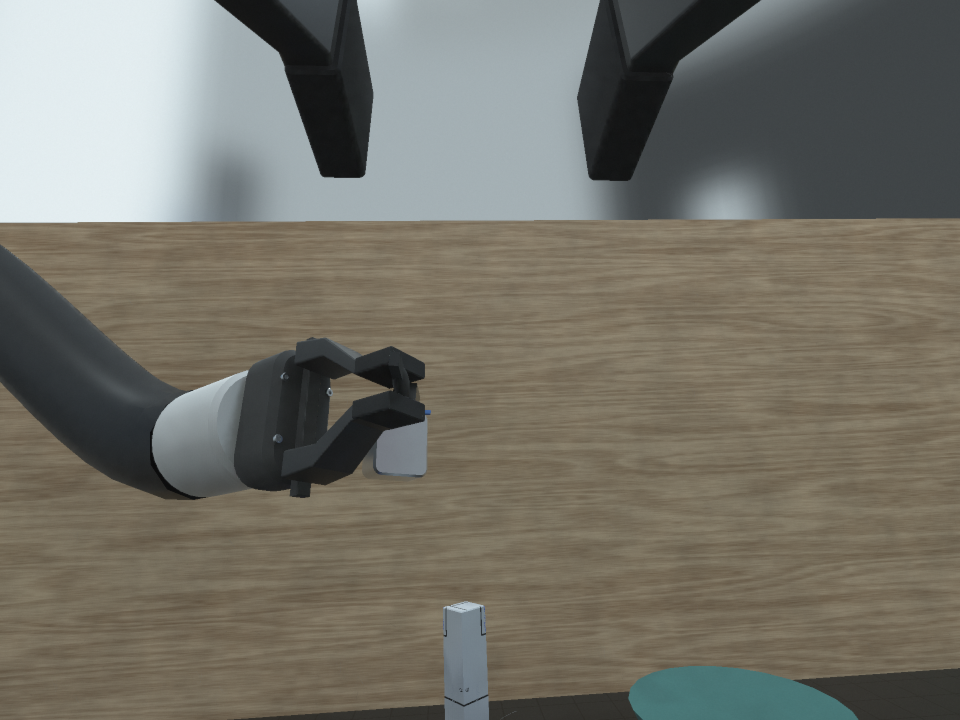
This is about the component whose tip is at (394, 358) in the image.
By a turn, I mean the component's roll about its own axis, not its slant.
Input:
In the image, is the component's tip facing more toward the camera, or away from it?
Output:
toward
